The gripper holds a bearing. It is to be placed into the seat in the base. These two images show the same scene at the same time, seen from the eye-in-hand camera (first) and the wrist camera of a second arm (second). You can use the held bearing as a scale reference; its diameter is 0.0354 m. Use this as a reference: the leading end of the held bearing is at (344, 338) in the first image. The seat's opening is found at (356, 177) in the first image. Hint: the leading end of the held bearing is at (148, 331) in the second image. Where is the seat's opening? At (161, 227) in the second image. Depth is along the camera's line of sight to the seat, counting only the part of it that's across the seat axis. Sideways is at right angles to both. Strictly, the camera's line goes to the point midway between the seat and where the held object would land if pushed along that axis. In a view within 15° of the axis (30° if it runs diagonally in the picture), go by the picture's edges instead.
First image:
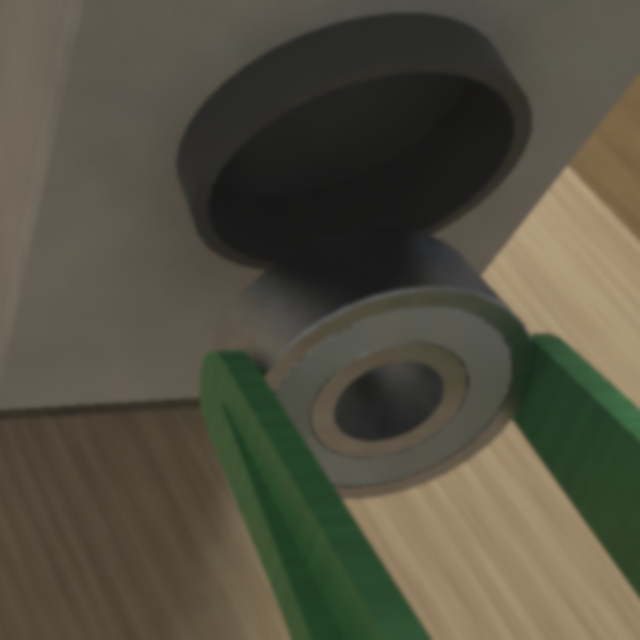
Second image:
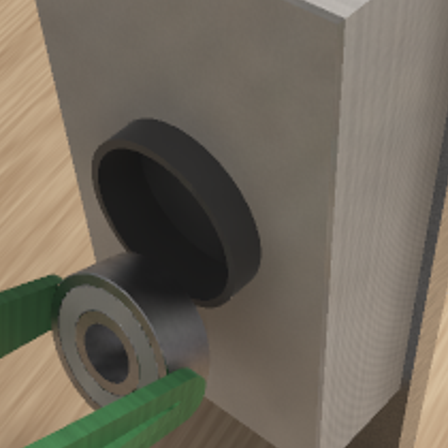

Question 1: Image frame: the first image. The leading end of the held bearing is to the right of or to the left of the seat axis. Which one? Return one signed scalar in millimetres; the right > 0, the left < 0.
-9.0
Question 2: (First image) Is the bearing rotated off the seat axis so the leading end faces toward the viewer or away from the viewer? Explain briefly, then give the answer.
If it were straight, the bearing would be seen about 63° from end-on
It's seen about 47° from end-on
Its tail end leans 63 - 47 = 16° toward the viewer, so its leading end points away from the viewer
So: away
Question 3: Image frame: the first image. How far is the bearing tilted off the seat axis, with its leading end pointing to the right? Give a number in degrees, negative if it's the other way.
-9
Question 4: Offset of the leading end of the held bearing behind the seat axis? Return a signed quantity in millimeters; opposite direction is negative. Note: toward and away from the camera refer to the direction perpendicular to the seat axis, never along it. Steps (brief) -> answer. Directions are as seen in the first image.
The first image: leading end at (344, 338), seat at (356, 177)
The second image: leading end at (148, 331), seat at (161, 227)
Let g be the gap along the axis, d the offset away from the first image's camera, and s the offset to the right in the first image
s ≈ -9.0 mm
In the first image it looks 19.1 mm out along the axis: 0.83 g + 0.56 d + 0.02 s = 19.1
In the second image it looks 15.3 mm across the axis (down is positive): 0.94 d + 0.35 s = 15.3
Solving: g = 10.0 mm, d = 19.6 mm
So: 19.6
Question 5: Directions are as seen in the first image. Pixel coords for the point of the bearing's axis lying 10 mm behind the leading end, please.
(379, 389)
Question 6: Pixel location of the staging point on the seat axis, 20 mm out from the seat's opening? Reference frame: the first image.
(420, 313)
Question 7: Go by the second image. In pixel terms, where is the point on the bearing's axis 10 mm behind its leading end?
(114, 349)
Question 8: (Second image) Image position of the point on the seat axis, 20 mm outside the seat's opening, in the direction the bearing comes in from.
(89, 285)
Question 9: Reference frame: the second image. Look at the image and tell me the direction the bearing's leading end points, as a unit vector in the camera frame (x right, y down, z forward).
[0.66, -0.42, 0.62]
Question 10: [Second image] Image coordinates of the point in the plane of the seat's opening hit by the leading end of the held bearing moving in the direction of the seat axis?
(180, 303)
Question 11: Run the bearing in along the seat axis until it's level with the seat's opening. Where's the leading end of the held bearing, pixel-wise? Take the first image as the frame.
(319, 277)
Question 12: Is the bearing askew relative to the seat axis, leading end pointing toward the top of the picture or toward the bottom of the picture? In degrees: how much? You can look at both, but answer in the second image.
11 degrees down
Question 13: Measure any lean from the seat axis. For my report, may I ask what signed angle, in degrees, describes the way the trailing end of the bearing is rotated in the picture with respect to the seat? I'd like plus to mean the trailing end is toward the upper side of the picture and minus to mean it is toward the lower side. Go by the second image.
+11°
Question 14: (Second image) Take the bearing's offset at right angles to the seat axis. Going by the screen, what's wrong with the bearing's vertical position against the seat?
It's low
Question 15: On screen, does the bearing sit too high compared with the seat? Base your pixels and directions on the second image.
No
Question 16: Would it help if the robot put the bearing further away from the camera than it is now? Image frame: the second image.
No
